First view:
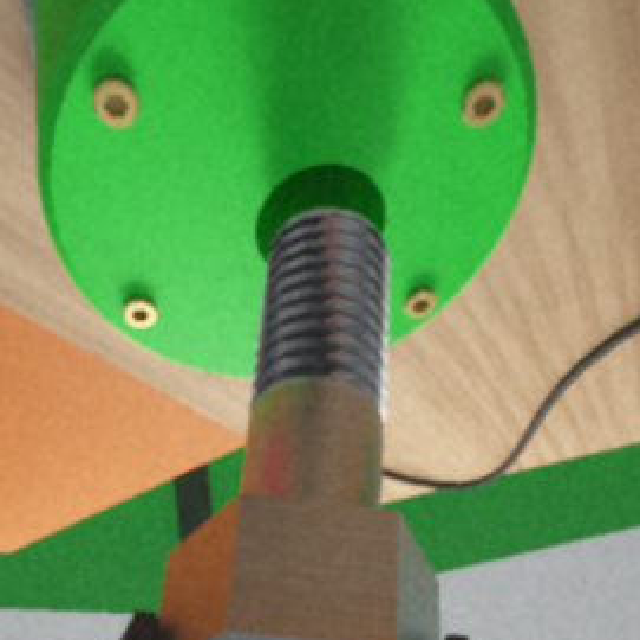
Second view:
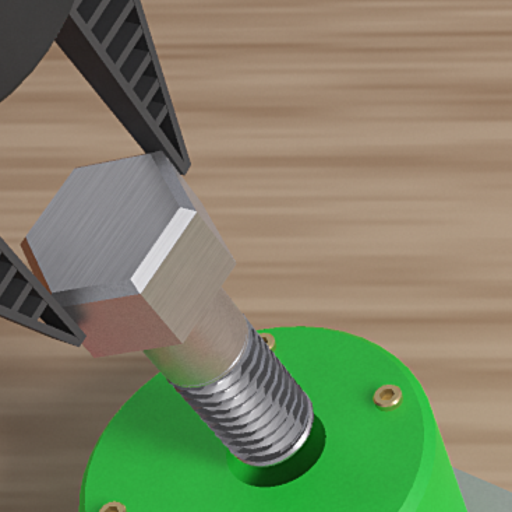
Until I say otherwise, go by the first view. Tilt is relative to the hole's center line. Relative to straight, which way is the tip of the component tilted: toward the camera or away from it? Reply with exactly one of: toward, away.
away
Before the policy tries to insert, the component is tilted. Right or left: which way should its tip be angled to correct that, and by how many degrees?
Left, 11 degrees
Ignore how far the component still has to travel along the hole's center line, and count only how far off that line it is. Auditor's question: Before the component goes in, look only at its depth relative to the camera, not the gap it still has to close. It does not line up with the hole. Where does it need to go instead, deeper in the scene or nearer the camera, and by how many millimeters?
Nearer the camera, 0.8 mm
